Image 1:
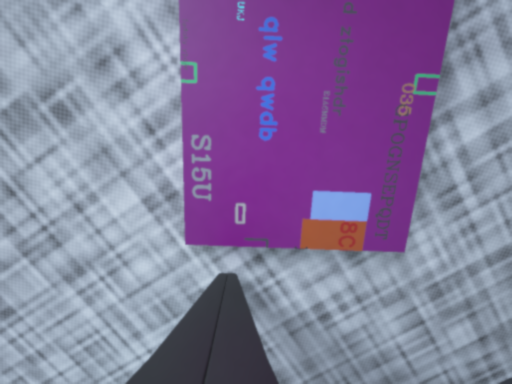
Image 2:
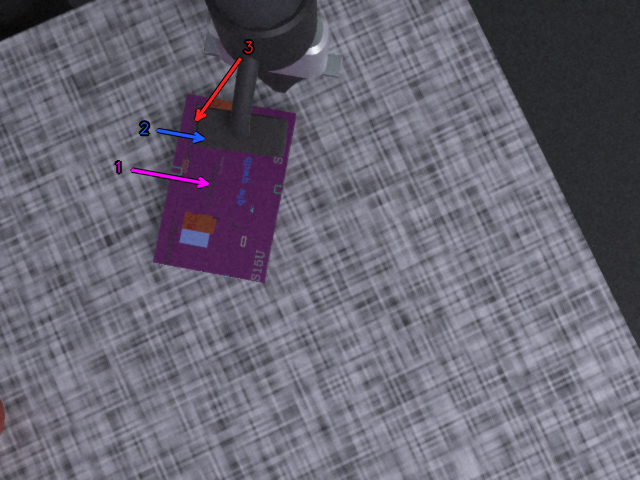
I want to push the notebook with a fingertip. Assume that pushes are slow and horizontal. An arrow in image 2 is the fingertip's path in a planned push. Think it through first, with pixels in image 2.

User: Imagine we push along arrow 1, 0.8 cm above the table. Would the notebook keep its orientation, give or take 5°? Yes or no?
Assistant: Center of mass: (225, 188)
Path: (132, 170) to (207, 183)
Looking along the push, its line passes 0.1 cm left of the center of mass.
That leaves almost no lever to turn it.
Answer: Yes
